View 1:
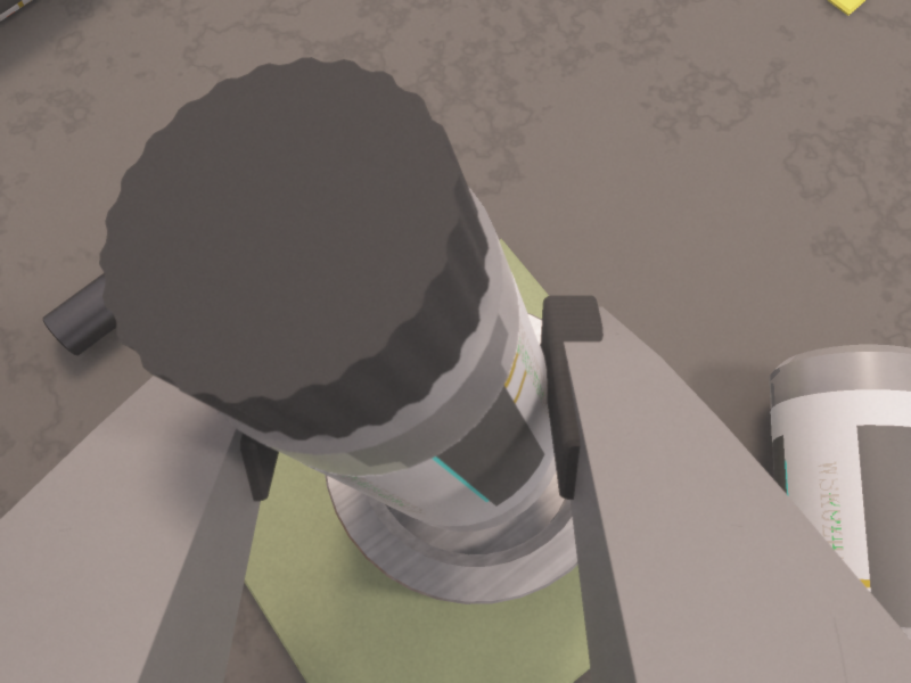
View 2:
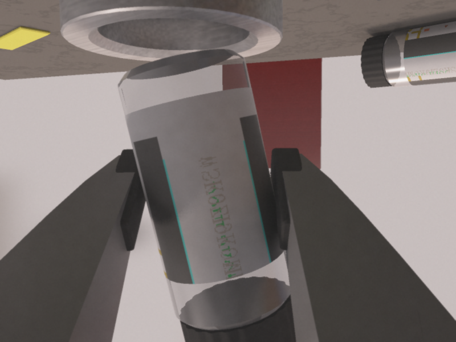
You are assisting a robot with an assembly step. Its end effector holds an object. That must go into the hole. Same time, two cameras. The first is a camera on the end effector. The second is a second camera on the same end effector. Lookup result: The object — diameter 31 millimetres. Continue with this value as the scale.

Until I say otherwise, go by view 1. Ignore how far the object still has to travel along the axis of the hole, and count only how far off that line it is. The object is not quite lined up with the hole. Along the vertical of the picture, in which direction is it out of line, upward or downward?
Upward
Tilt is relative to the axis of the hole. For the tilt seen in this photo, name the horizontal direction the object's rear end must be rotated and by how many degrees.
Right, 12°
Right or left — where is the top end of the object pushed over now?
It is pushed over to the left.
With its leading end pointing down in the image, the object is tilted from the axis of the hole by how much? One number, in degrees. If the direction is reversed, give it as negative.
2
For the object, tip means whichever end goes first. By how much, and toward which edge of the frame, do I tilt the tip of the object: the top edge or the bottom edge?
2° toward the top edge
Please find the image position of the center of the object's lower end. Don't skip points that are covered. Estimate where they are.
[469, 434]
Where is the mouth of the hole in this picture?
[474, 444]
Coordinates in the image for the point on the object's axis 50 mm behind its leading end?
[367, 322]
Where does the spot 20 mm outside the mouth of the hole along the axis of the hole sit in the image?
[476, 417]
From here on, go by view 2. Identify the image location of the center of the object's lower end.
[180, 65]
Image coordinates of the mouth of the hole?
[175, 42]
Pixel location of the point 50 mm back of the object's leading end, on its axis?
[226, 261]
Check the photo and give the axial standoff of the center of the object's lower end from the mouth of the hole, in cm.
0.52 cm
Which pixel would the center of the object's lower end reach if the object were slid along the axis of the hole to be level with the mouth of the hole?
[179, 43]
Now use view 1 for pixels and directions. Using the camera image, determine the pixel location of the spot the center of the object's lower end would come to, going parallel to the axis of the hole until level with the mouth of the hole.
[468, 440]
